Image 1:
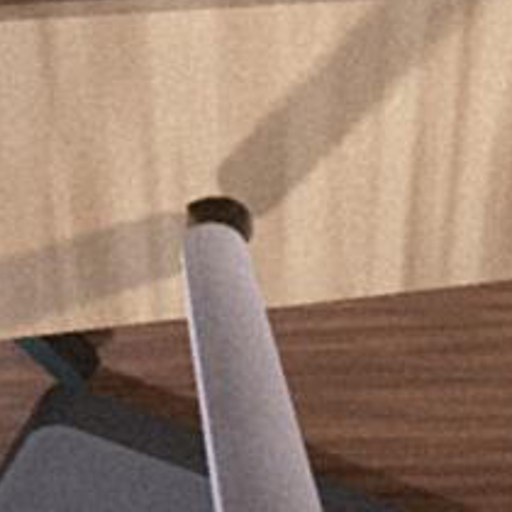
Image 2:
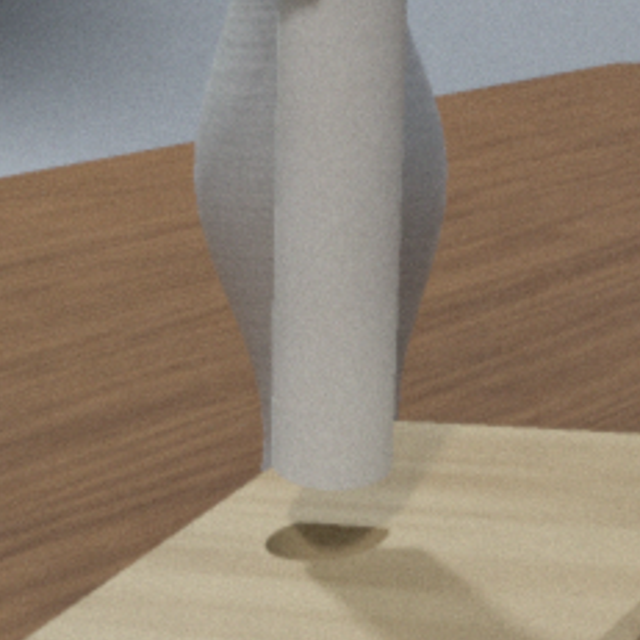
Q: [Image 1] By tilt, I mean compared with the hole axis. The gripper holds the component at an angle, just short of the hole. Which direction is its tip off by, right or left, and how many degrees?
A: Left, 4 degrees

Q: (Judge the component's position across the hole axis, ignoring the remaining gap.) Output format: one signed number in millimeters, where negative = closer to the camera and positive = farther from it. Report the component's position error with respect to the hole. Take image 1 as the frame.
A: -0.9

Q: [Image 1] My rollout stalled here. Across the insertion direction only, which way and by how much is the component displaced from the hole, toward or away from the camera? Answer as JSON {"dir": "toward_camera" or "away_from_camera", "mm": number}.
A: {"dir": "toward_camera", "mm": 0.9}

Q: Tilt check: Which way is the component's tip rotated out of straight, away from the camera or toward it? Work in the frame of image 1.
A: The tip is rotated 11° away from the camera.

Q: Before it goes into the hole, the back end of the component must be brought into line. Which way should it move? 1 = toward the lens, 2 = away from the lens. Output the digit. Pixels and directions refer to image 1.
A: 2

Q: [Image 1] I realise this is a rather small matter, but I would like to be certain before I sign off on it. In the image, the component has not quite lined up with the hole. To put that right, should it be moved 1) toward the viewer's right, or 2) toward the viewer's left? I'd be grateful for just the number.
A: 1

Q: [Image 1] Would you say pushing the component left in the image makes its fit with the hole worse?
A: Yes

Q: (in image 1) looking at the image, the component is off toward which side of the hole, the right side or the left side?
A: the left side
